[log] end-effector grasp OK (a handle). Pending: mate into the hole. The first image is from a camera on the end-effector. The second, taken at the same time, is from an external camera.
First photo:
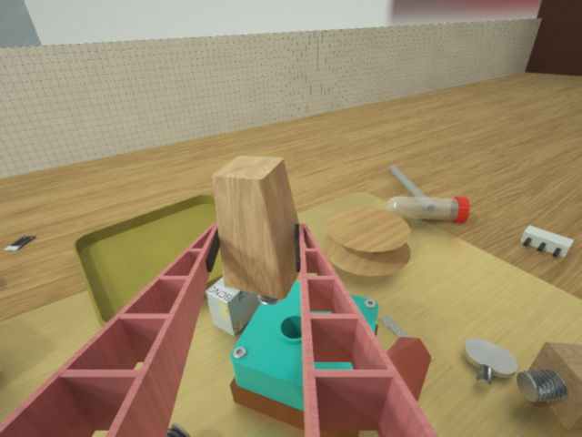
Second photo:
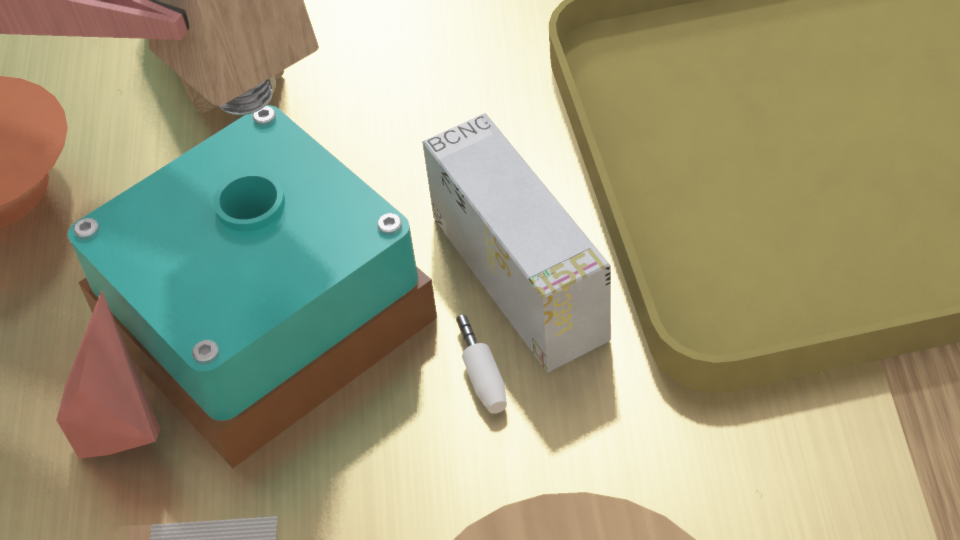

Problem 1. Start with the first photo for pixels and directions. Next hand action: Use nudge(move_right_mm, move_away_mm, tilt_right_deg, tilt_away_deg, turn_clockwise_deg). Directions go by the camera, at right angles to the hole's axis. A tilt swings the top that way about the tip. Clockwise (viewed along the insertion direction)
nudge(11.5, 1.0, 3, 0, 0)
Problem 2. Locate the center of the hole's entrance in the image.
[294, 326]
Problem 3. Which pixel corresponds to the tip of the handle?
[271, 294]
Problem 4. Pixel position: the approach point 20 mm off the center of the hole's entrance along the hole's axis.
[293, 303]
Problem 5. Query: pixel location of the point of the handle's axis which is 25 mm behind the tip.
[265, 259]
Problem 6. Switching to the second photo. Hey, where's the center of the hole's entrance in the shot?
[248, 197]
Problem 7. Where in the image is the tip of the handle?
[244, 97]
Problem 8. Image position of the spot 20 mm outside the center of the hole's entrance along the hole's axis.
[234, 149]
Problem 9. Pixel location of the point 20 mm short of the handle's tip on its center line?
[232, 40]
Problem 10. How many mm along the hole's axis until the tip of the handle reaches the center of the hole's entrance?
28.9 mm
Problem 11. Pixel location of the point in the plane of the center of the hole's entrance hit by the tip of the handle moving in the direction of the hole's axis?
[264, 168]
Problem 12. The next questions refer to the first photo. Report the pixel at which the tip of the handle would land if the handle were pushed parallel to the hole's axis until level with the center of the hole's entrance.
[275, 330]
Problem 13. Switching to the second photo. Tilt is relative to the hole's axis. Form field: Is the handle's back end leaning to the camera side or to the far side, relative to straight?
The back end leans 2° to the far side.
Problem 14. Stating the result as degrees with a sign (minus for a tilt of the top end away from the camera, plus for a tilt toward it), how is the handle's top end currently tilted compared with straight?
-2°
